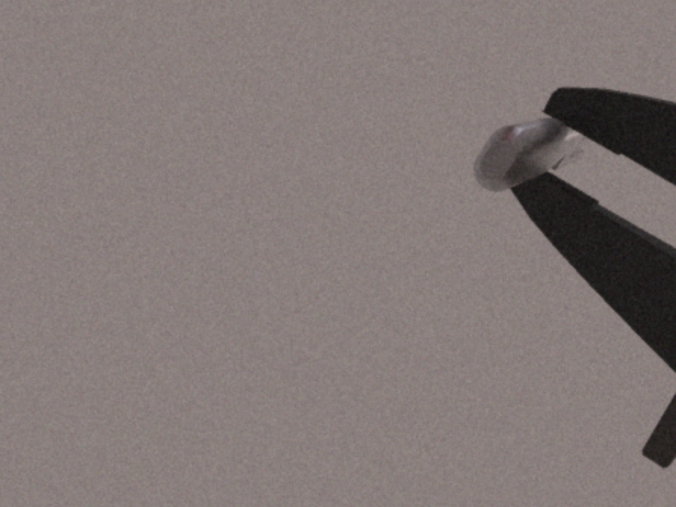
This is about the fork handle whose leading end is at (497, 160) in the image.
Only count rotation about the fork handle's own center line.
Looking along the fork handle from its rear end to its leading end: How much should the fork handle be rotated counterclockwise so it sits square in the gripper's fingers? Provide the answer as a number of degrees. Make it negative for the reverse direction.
-6
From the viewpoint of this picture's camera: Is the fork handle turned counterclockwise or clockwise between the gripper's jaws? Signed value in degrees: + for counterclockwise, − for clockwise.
-6
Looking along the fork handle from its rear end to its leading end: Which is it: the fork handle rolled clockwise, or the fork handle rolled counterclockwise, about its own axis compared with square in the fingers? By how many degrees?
6 degrees counterclockwise
